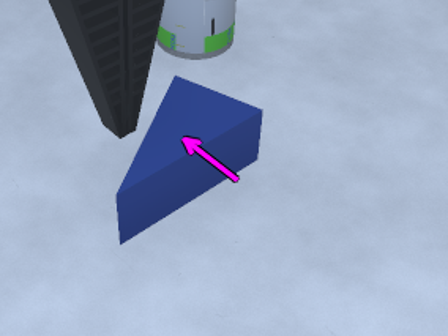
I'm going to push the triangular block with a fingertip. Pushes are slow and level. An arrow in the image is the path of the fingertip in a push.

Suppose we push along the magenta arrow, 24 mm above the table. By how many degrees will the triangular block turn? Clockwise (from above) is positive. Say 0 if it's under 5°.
0
